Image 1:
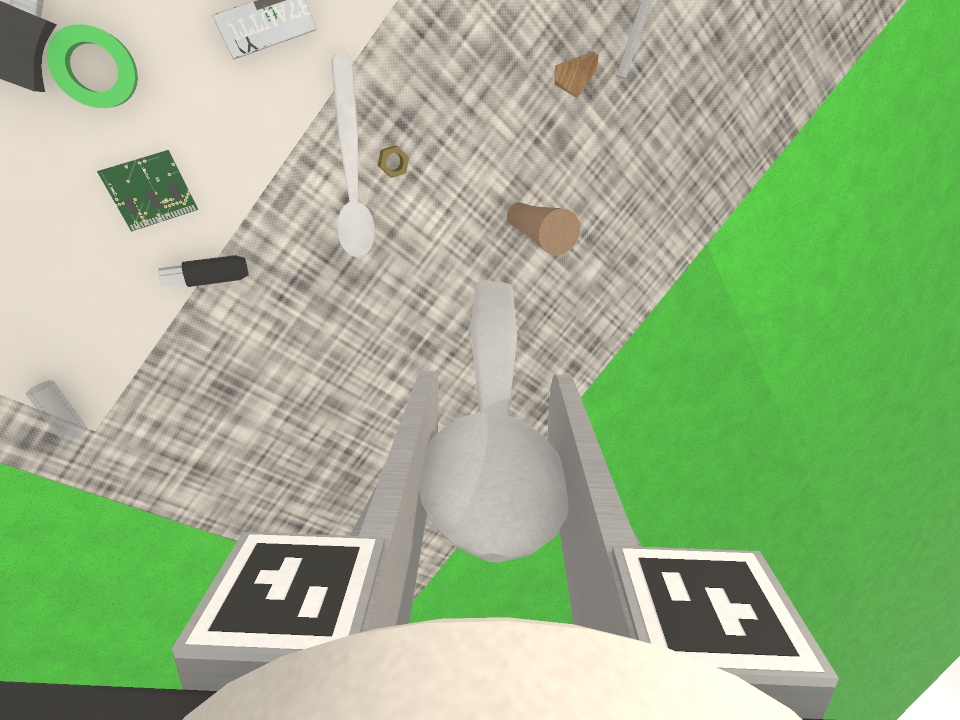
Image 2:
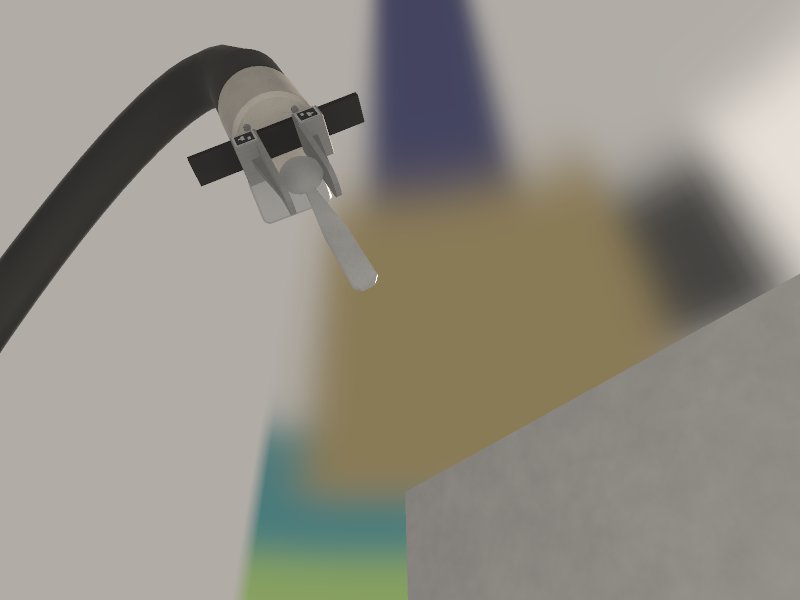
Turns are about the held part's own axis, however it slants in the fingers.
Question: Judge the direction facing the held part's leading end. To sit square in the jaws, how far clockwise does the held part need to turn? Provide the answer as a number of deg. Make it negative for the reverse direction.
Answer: +5

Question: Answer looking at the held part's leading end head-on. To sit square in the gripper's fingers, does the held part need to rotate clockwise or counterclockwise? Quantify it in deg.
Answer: Clockwise, 5°
